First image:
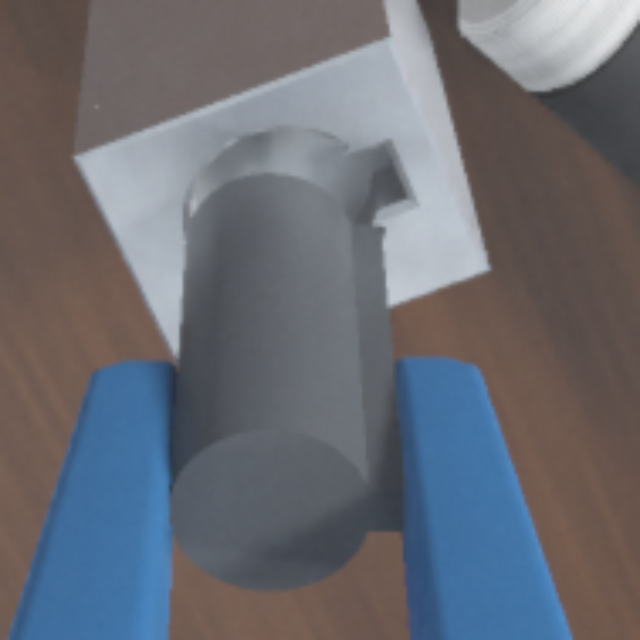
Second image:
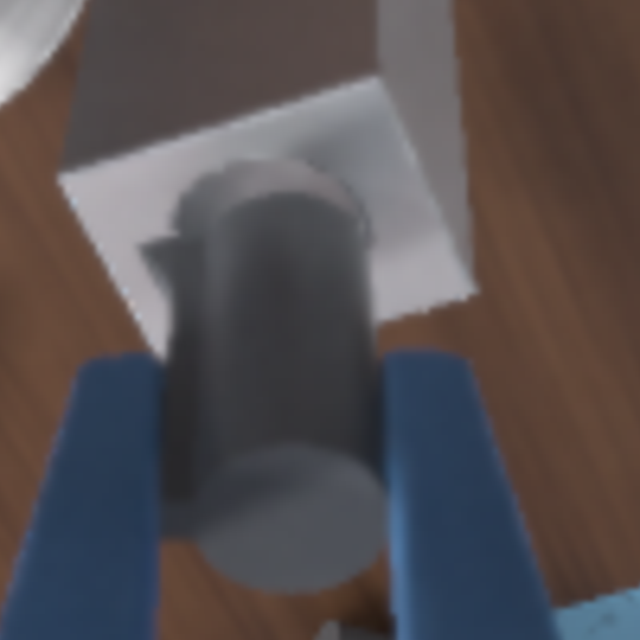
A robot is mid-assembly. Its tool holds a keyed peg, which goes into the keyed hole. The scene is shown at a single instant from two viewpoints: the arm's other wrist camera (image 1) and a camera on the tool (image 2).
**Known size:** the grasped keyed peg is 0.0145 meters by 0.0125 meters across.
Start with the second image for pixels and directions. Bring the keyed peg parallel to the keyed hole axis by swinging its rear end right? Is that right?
no
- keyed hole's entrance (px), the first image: (284, 217)
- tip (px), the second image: (286, 262)
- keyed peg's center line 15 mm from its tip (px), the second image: (288, 387)

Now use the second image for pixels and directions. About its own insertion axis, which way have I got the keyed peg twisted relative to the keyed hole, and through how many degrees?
Clockwise, through 21 degrees.
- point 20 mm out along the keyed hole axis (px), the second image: (261, 418)
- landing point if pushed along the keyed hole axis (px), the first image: (268, 223)
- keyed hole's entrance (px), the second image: (269, 240)

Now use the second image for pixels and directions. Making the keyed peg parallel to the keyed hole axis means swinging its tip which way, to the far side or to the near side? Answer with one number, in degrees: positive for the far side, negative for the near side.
-4

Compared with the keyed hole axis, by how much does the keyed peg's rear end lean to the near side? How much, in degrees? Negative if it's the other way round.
4
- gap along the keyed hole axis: 3.3 mm
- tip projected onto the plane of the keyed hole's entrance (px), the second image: (287, 236)
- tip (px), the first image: (269, 245)
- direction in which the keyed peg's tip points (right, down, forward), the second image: [0.00, -0.40, 0.91]

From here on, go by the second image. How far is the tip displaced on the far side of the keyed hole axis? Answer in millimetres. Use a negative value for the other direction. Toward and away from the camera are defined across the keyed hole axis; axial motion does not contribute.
-0.5
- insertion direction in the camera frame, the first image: [-0.03, -0.35, 0.94]
